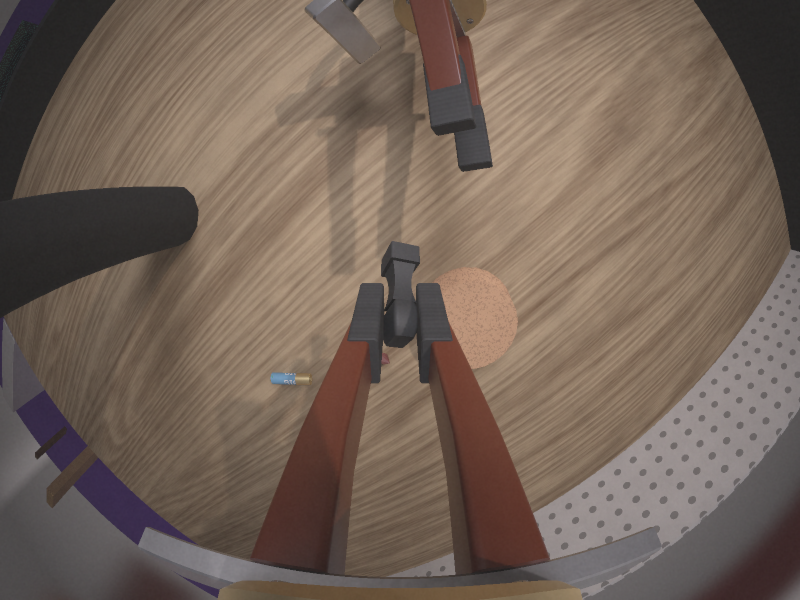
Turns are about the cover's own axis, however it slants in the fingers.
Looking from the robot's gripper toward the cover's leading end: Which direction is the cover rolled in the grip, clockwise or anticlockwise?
Clockwise
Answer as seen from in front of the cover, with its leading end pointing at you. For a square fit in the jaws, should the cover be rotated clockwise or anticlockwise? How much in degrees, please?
Clockwise, 18.8°
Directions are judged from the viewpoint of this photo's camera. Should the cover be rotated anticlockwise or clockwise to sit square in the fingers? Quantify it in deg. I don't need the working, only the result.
Anticlockwise, 18.8°
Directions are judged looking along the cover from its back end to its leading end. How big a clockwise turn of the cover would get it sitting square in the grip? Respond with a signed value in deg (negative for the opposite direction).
-18.8
